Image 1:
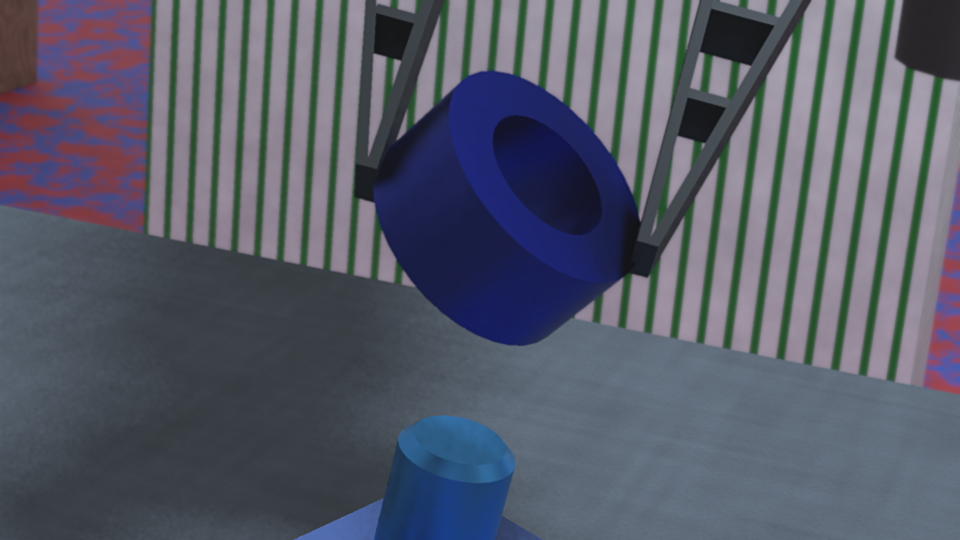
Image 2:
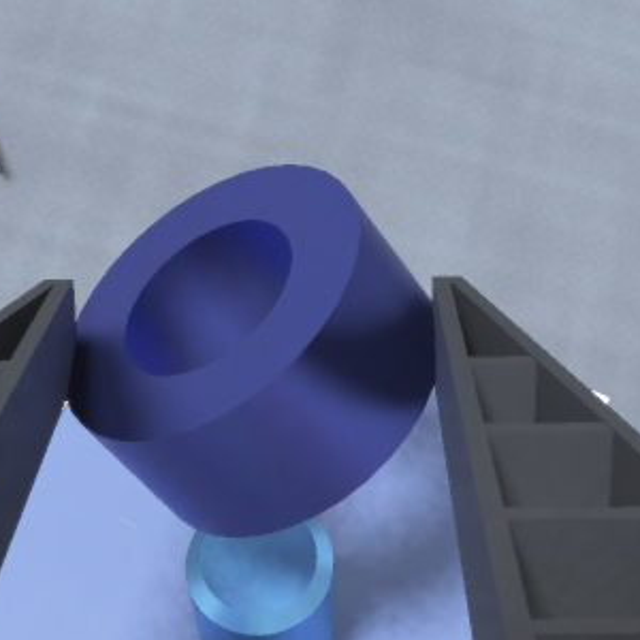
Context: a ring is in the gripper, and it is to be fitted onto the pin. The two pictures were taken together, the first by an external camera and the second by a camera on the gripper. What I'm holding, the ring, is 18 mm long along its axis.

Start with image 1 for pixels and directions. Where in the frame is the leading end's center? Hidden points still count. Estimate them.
(470, 240)
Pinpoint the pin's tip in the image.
(459, 439)
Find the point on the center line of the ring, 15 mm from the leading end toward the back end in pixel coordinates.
(536, 184)
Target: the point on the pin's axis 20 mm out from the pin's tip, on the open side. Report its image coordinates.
(488, 327)
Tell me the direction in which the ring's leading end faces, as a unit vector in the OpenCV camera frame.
[-0.63, 0.53, 0.56]
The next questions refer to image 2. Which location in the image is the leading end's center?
(296, 396)
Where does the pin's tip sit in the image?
(258, 557)
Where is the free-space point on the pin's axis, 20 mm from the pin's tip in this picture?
(250, 492)
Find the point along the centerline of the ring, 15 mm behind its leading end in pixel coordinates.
(220, 311)
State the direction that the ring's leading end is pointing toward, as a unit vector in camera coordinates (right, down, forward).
[0.50, 0.63, 0.60]
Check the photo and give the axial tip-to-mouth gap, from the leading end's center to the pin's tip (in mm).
34.8 mm
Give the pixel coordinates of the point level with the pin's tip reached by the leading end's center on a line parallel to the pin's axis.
(303, 523)
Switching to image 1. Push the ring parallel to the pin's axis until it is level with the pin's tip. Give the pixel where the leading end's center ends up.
(420, 443)
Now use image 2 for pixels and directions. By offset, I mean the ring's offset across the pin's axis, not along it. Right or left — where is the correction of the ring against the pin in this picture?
Left
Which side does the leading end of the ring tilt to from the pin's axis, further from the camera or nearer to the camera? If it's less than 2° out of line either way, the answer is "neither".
Nearer
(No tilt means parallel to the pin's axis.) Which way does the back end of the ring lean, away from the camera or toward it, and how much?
Away from the camera, 18 degrees.
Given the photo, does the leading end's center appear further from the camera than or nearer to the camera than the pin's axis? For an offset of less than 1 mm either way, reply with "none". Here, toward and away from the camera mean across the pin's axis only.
Further
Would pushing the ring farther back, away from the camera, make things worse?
Yes
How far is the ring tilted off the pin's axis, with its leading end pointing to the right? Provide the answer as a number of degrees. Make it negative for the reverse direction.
+29
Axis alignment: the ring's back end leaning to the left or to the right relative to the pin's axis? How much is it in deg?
Left, 29°
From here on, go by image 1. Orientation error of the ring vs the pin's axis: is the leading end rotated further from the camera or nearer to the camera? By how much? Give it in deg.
Further, 17°
